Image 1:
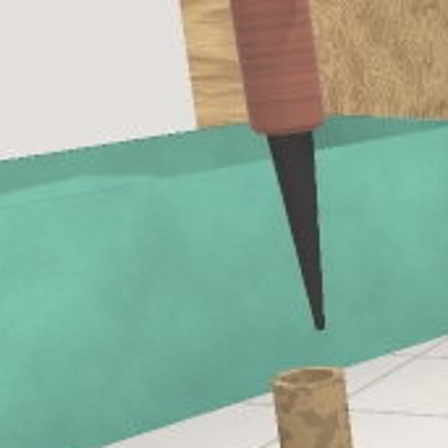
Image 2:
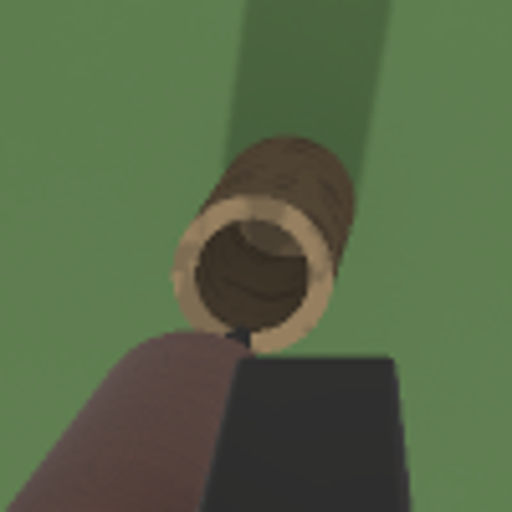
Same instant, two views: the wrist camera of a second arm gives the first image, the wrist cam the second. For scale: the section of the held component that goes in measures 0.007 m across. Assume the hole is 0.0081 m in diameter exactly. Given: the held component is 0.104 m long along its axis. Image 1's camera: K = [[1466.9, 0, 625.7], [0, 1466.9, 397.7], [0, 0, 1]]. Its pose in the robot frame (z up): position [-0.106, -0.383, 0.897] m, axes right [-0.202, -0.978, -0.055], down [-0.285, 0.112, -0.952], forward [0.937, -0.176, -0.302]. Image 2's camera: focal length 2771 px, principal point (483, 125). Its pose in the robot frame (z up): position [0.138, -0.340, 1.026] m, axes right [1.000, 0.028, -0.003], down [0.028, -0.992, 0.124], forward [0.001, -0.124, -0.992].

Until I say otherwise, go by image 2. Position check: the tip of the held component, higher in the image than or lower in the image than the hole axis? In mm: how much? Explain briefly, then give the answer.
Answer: Tip at (240, 335), hole at (252, 275)
Gap along the axis ≈ 7.4 mm
Pushed straight in, it lands at (250, 314)
Its miss has a component of 39.3 px down in the image
Scale that way ≈ 13.95 px/mm
Offset = 39.3 / 13.95 = 2.8 mm
Final answer: Lower, 2.8 mm

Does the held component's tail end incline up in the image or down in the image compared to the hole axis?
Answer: Up
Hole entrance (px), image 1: (307, 376)
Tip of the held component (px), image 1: (320, 329)
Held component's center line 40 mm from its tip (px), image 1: (279, 69)
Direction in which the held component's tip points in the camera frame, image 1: [0.09, 0.95, 0.31]
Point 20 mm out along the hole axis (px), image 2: (225, 331)
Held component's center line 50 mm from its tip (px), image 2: (153, 502)
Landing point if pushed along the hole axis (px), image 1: (326, 374)
